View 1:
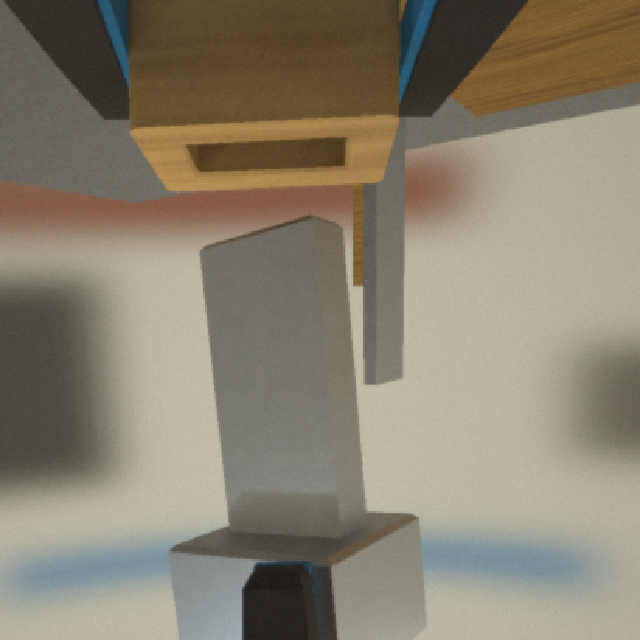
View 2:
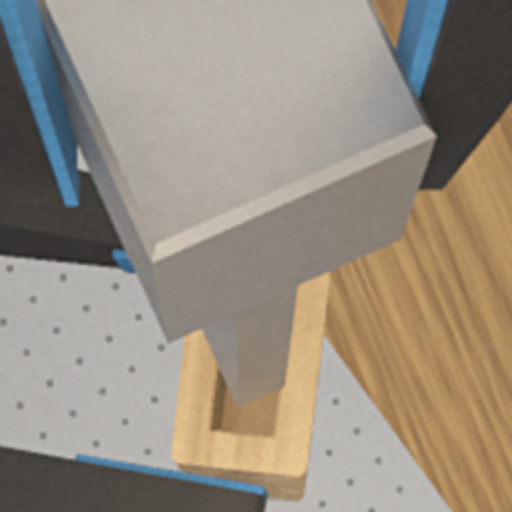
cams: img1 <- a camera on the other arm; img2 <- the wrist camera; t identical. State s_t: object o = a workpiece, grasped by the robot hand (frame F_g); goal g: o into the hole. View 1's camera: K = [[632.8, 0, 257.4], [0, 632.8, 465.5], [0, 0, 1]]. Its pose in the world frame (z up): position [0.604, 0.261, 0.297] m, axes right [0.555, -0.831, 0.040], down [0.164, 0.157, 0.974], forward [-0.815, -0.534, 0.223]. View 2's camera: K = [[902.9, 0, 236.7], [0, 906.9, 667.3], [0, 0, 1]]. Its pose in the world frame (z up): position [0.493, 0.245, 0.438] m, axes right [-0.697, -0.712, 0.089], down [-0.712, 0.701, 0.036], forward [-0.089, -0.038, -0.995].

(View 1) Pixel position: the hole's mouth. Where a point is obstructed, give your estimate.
(268, 158)

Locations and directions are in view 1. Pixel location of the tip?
(268, 234)

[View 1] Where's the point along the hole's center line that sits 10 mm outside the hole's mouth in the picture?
(268, 224)

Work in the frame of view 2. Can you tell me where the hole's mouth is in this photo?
(249, 366)

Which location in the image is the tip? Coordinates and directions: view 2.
(235, 342)

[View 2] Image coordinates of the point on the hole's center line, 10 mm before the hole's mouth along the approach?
(246, 348)

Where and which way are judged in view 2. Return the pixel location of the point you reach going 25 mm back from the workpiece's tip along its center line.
(234, 271)

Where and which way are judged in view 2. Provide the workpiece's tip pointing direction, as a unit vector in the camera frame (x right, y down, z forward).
[0.01, 0.05, 1.00]

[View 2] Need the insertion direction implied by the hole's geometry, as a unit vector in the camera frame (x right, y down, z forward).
[0.06, -0.03, 1.00]

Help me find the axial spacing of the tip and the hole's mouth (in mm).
12.1 mm

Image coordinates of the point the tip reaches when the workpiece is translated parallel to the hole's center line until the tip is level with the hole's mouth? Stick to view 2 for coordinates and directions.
(239, 364)

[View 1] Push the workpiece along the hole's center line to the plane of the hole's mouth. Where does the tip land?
(267, 153)

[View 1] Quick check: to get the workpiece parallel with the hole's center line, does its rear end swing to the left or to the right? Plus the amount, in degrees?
Left, 5°

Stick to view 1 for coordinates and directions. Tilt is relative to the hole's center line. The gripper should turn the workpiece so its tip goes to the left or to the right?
So the tip goes to the right.

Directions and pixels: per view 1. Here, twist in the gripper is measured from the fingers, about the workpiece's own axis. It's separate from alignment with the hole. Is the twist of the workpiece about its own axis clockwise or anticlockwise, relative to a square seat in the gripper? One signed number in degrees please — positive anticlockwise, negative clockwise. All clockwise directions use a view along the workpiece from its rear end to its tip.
23

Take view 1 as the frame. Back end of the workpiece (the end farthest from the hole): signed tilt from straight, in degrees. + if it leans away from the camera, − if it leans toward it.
2°

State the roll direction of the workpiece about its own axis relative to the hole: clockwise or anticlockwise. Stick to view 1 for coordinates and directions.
Anticlockwise

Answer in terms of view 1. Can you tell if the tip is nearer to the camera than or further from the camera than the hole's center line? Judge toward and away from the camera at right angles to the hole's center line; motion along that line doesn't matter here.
Nearer

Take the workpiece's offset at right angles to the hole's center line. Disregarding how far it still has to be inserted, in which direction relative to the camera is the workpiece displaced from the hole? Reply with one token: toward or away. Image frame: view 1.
toward
